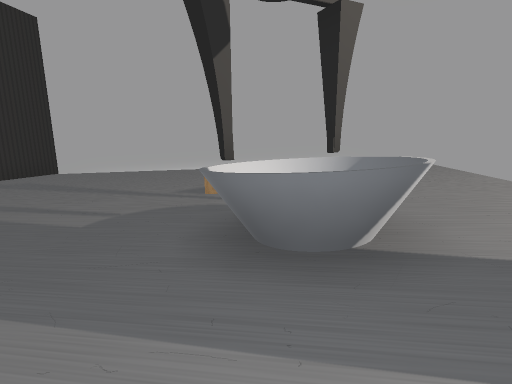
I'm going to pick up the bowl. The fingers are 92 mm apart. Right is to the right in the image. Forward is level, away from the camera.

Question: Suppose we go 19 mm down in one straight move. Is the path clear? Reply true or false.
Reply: false
